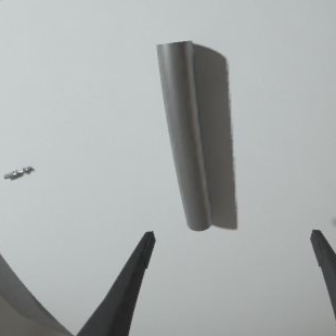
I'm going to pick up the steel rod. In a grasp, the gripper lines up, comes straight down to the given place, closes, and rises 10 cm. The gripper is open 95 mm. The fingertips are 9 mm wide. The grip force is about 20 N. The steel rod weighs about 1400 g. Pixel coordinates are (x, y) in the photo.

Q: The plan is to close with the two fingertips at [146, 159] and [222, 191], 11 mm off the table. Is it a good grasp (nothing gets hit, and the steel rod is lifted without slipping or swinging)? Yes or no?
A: No
